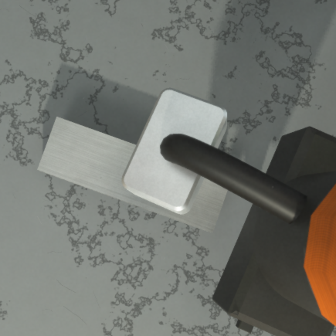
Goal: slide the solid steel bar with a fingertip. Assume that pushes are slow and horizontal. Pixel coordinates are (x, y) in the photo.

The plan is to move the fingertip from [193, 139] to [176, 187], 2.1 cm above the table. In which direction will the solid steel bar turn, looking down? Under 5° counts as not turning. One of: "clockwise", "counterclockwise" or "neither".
clockwise
